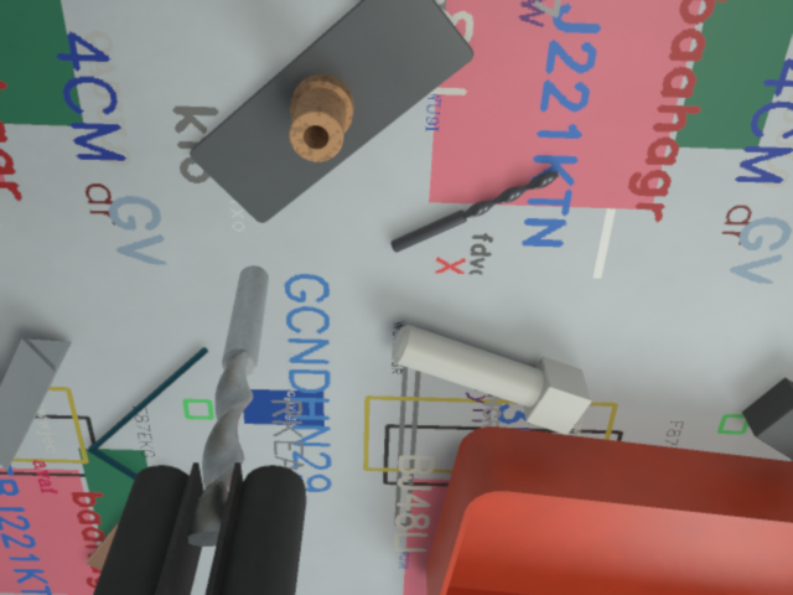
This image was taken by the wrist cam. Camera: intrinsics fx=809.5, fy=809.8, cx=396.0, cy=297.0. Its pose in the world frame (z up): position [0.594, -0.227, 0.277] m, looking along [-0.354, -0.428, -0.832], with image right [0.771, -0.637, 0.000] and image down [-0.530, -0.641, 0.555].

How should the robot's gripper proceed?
Swing the held bit's rear end 3° to the left and 6° away from the viewer, pivoting on its leading end. Shift the held bit 7.1 mm to the right and 5.0 mm toward the viewer. Then guide it straight in.
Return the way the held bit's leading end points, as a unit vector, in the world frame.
[-0.11, -0.01, -0.99]
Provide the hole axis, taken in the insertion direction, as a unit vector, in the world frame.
[0.00, 0.00, -1.00]
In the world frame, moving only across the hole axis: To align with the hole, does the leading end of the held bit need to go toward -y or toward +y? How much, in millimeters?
3.0 mm -y
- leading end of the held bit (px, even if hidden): (254, 277)
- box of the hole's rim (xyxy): [303, 125, 329, 149]
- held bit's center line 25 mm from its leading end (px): (244, 334)
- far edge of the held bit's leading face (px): (252, 287)
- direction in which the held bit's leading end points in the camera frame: [-0.07, -0.48, 0.87]
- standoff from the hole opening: 75.8 mm
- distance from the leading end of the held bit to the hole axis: 8.7 mm
